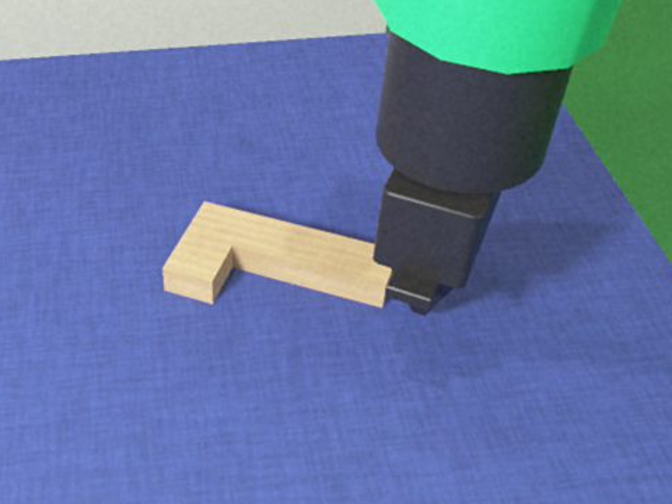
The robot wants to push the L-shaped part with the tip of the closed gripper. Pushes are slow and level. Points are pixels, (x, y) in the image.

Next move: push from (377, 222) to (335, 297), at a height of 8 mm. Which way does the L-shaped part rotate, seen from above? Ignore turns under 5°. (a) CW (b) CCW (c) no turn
a
